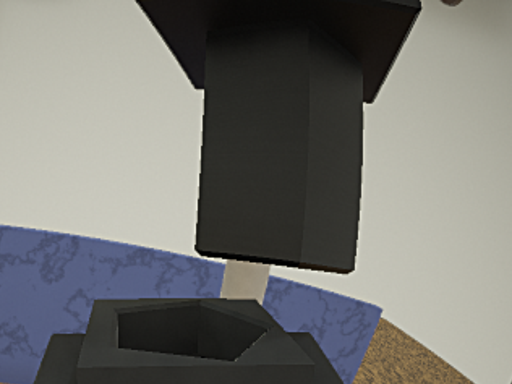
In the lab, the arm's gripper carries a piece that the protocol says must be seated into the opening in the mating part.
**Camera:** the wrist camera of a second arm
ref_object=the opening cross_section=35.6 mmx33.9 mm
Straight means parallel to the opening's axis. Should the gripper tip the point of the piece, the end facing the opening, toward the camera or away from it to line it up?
Away from it
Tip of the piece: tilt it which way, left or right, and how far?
2° to the right
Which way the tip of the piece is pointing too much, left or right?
It points too much to the left.
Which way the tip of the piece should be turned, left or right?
It should be turned to the right.
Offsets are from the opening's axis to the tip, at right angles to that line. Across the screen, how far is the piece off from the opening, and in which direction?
17.3 mm to the right
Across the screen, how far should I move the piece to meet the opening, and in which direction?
17.3 mm to the left
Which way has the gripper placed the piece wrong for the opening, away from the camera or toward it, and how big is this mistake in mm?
Away from the camera, 4.7 mm.
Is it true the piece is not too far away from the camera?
No
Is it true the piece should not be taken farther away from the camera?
Yes
